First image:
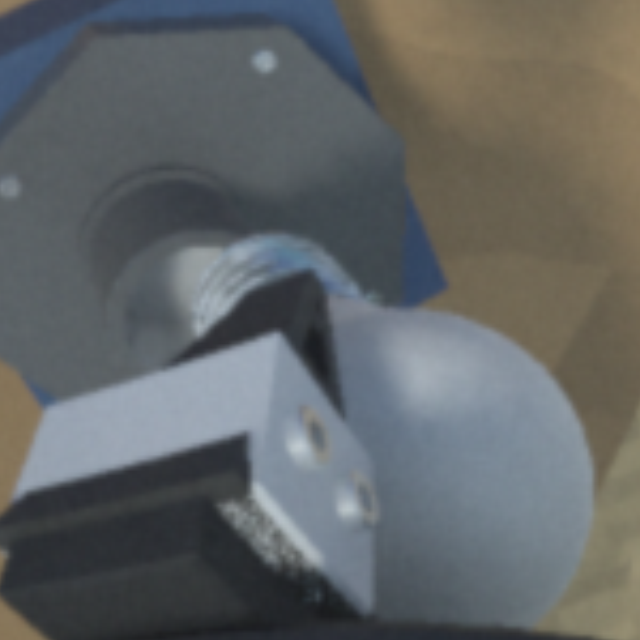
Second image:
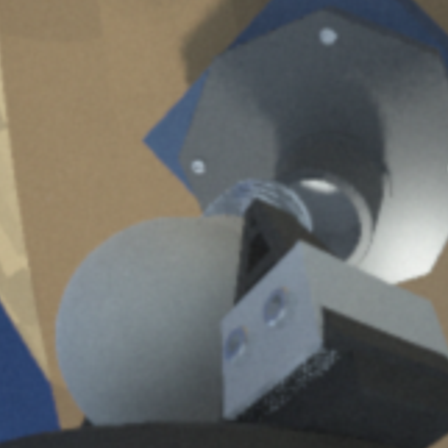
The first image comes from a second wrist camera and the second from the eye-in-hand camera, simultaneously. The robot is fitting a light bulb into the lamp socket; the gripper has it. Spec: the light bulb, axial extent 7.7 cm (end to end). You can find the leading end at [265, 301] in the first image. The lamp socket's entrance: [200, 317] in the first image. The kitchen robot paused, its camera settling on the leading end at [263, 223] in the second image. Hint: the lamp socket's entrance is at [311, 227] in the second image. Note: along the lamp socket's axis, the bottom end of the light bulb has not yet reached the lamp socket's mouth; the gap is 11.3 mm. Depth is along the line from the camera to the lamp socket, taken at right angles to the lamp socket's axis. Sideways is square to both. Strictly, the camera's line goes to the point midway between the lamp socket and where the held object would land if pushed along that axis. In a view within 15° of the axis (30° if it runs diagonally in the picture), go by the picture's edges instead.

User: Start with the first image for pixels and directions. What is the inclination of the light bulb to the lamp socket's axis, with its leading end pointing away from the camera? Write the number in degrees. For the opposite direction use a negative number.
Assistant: -1
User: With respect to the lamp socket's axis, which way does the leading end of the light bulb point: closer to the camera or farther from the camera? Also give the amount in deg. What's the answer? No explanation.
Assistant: 1° closer
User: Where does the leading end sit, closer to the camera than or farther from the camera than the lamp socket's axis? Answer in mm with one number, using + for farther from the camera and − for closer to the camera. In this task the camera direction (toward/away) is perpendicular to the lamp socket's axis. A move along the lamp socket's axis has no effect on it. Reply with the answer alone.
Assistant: -3.1
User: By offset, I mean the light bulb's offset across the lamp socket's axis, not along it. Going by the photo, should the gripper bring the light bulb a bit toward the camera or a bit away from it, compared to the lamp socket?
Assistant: A bit away from the camera, 3.1 mm.
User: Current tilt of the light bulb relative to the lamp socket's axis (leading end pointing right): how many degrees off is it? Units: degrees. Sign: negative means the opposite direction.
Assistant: 0
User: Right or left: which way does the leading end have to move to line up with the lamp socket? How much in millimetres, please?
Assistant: 10.9 mm left
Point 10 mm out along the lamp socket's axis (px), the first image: [214, 344]
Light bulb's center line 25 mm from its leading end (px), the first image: [316, 375]
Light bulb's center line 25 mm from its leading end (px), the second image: [232, 267]
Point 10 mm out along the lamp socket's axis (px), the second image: [303, 243]
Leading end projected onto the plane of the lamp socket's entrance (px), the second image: [274, 207]
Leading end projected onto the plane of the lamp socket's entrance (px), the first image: [247, 273]
